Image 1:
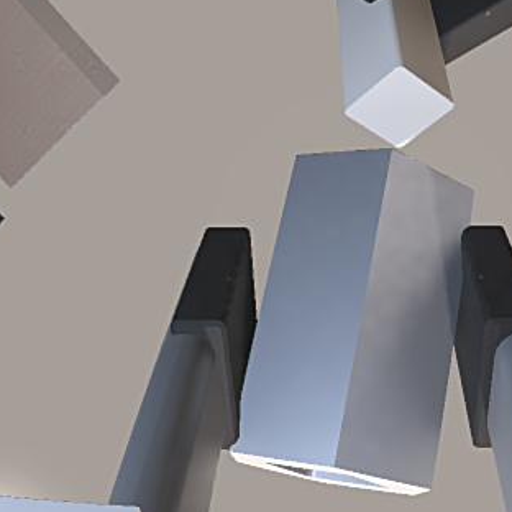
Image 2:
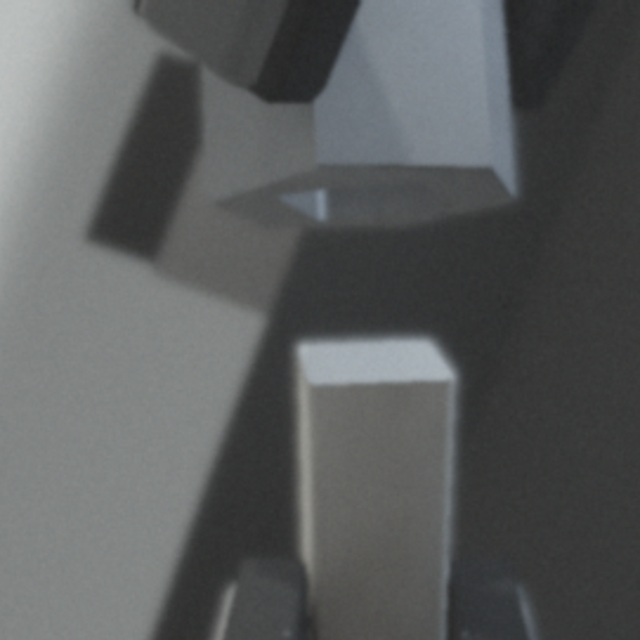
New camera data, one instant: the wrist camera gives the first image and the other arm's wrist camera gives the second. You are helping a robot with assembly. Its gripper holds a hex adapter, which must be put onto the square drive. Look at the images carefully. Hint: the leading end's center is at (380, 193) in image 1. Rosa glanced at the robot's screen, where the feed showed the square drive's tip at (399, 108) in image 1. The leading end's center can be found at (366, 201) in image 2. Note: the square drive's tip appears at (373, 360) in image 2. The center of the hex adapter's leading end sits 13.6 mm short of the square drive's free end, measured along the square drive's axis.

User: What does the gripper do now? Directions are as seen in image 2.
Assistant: Tilt the hex adapter's back end 3 deg right and 21 deg closer to the camera, pivoting on its leading end. Roll it 23 deg counterclockwise, as seen from its back end. Move the hex adapter 1 mm right and 6 mm closer to the camera. Then slide it straight on.

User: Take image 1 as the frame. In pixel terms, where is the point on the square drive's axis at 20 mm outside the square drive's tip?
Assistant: (413, 206)

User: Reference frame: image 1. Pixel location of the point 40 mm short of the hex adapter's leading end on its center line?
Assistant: (330, 462)

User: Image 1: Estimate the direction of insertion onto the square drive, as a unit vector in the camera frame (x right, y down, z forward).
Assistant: [-0.07, -0.79, 0.61]

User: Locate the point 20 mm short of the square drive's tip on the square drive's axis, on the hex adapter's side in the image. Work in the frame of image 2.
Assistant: (375, 138)

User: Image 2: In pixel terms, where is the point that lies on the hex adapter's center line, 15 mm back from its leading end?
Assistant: (358, 49)

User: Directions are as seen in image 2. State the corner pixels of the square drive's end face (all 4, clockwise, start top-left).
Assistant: (297, 343), (429, 339), (457, 379), (309, 384)

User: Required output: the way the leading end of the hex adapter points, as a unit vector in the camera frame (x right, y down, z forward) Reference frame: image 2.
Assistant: [0.05, 0.99, 0.12]

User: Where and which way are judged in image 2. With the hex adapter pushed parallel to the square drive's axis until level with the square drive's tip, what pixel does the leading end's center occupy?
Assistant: (365, 342)

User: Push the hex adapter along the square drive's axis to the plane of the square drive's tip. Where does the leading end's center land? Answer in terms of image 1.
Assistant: (373, 129)

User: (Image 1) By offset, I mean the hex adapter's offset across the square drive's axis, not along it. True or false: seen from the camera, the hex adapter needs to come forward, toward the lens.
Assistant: True

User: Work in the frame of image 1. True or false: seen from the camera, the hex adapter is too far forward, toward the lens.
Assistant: False
